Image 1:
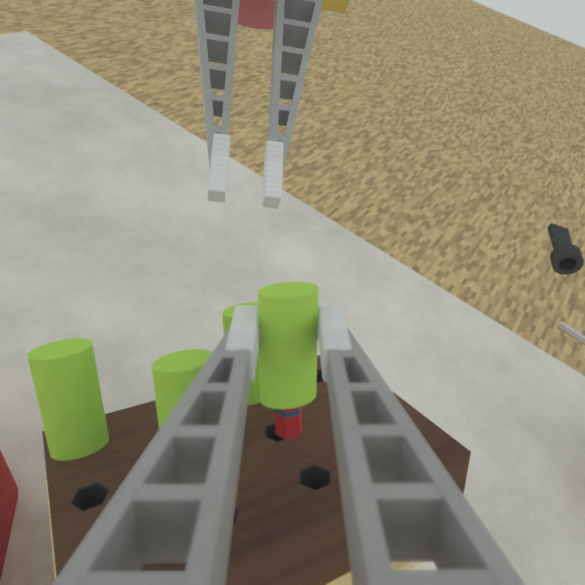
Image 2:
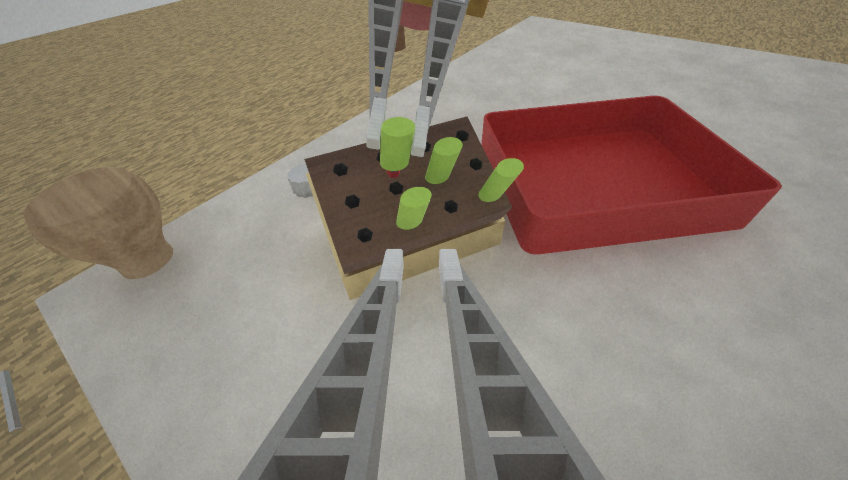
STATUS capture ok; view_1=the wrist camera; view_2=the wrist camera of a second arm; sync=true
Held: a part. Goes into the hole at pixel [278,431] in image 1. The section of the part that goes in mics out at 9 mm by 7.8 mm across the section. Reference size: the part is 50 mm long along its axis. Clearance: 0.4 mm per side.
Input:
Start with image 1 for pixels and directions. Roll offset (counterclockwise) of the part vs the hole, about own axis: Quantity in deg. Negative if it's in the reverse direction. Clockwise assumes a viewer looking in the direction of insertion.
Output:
-11
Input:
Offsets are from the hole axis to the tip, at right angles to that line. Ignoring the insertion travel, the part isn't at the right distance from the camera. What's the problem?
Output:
It's too close to the camera.
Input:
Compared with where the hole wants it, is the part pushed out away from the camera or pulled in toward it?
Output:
Pulled in
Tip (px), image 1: (288, 431)
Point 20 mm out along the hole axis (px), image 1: (278, 381)
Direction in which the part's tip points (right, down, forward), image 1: [0.00, 0.93, 0.38]
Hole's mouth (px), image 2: (396, 188)
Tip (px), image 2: (393, 172)
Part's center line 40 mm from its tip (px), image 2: (397, 137)
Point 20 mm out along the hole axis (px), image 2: (398, 173)
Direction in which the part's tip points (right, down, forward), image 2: [-0.14, 0.30, 0.94]
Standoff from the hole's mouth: 6.1 mm
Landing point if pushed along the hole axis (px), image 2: (392, 177)
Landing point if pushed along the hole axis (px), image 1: (288, 446)
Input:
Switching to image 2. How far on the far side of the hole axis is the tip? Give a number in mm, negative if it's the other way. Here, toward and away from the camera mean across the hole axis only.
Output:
+7.9
